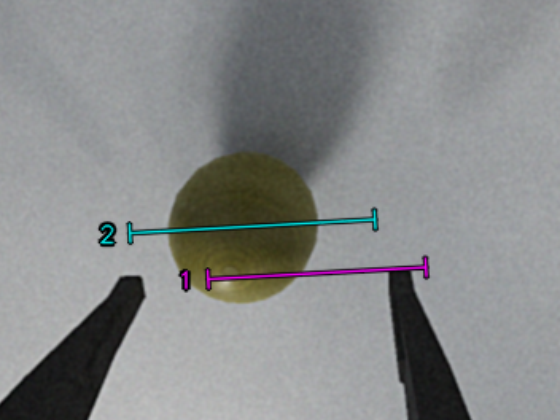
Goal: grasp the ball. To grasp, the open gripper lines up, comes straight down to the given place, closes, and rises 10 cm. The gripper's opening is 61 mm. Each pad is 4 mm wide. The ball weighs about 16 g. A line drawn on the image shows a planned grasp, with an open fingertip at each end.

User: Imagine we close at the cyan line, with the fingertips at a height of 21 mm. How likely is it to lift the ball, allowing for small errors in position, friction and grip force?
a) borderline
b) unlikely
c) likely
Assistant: c
